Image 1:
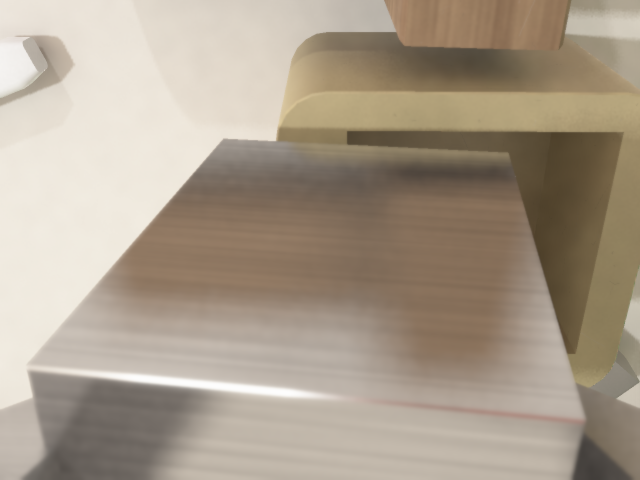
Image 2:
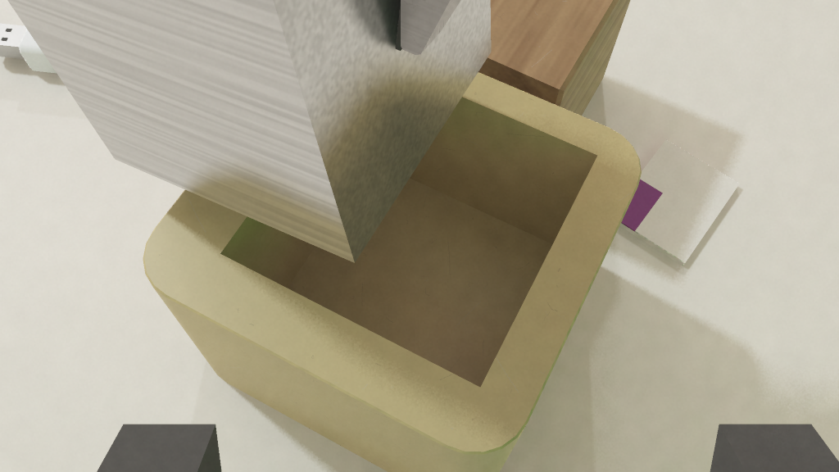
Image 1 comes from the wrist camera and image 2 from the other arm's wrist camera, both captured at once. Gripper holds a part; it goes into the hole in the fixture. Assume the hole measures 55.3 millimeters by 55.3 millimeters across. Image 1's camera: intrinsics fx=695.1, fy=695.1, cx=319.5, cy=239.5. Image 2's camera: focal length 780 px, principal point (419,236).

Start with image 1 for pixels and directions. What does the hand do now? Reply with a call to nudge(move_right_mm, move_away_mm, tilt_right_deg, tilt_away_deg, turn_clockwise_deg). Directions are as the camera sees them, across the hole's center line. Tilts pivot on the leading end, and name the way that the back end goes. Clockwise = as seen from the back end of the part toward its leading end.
nudge(23.8, 8.8, 7, 4, 0)
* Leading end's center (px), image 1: (358,270)
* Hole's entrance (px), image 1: (470,251)
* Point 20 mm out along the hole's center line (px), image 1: (489,302)
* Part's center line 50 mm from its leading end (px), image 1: (323,442)
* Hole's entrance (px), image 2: (415,202)
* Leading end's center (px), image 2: (307,105)
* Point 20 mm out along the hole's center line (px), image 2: (417,146)
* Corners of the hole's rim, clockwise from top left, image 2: (364,54), (597,155), (480,387), (220,253)
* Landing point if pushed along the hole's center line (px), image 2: (314,142)
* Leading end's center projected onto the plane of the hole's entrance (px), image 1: (356,240)
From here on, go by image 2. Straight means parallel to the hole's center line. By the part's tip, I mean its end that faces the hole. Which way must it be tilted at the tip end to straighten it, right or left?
left
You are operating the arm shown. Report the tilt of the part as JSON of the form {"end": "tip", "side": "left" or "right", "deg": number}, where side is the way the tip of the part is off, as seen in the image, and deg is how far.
{"end": "tip", "side": "right", "deg": 5}
